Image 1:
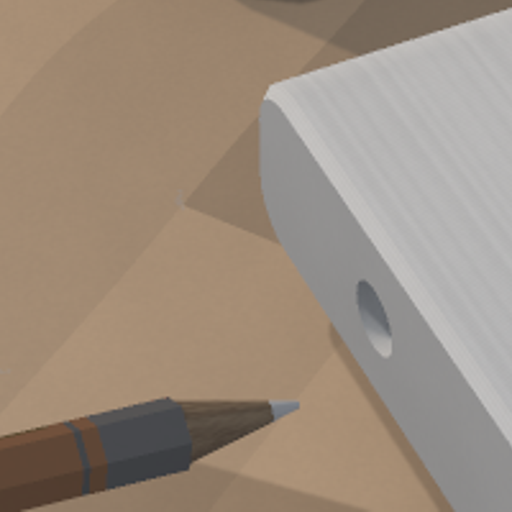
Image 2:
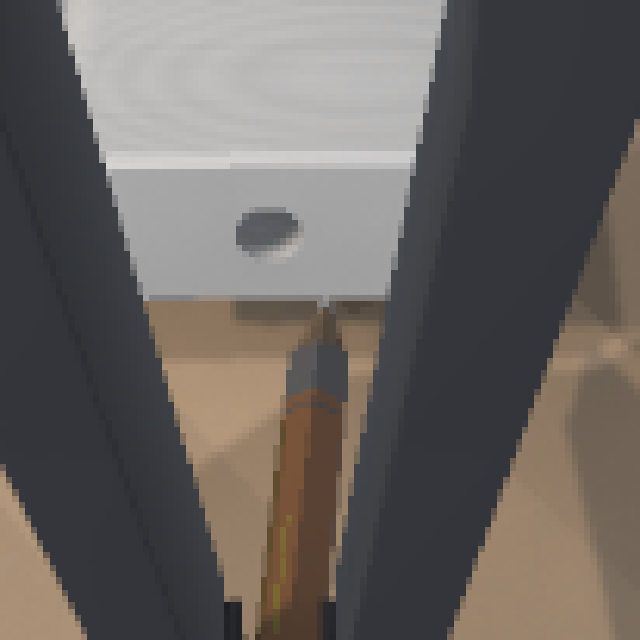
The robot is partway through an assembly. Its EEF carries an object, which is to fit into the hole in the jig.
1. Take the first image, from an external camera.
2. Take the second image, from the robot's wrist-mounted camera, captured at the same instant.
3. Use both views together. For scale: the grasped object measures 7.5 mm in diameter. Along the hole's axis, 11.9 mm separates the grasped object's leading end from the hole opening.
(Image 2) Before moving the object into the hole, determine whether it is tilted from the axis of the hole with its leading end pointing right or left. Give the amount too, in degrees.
Right, 3°
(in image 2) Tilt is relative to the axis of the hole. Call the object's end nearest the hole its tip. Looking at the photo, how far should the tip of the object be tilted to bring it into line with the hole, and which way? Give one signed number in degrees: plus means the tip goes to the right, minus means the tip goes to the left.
-3°
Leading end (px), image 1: (298, 404)
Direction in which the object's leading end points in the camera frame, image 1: [0.92, -0.17, 0.35]
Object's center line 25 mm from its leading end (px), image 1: (61, 461)
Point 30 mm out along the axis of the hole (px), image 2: (259, 407)
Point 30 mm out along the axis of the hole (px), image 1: (103, 413)
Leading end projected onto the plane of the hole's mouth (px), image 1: (404, 366)
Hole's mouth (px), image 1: (374, 318)
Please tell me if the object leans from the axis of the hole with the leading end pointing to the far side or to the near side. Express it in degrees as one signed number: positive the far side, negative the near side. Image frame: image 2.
6
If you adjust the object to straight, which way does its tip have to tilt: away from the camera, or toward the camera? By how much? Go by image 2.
Toward the camera, 6 degrees
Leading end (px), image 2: (326, 299)
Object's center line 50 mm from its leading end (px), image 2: (295, 599)
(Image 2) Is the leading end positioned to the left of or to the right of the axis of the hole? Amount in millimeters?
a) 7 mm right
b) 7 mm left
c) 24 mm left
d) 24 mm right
a
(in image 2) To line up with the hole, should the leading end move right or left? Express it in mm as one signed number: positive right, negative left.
-7
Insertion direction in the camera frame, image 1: [0.91, -0.27, 0.32]
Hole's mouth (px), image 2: (269, 235)
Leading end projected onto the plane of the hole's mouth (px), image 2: (327, 236)
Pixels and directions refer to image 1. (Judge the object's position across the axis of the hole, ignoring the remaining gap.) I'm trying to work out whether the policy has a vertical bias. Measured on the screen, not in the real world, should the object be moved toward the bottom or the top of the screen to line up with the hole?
Top
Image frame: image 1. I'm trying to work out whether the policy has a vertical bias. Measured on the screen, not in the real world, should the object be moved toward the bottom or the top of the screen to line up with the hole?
Top
